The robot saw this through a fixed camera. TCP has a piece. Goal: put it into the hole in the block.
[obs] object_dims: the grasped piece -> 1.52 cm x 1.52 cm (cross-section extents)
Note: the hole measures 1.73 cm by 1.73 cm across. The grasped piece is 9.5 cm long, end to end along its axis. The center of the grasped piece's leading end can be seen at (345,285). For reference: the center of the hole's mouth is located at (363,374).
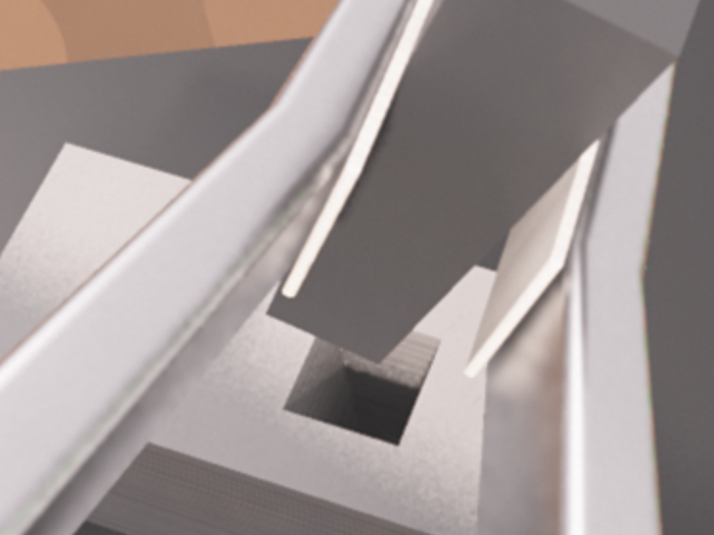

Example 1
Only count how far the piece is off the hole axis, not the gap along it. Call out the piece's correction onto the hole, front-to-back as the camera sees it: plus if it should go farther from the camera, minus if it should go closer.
+1 mm
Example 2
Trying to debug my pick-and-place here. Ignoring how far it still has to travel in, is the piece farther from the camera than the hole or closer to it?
Closer
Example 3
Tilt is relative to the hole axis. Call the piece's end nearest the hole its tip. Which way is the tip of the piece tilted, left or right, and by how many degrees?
Left, 14 degrees
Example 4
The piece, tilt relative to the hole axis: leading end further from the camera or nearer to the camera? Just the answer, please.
further
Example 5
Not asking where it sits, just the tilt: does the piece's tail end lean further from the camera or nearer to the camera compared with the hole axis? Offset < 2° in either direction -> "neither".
nearer
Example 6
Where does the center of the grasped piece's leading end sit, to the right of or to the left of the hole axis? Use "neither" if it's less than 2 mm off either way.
neither
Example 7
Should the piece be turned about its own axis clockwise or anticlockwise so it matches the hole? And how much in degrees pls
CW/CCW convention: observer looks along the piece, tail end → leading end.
0°
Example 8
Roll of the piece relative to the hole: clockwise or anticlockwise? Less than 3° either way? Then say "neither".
neither
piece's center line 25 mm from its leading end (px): (388,225)
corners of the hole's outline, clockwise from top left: (329,304), (442,339), (398,446), (282,409)
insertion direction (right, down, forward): [-0.02, 0.48, 0.88]
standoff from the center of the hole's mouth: 2.8 cm
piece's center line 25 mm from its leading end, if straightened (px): (322,179)
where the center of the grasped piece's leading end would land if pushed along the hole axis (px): (366,378)
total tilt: 21°
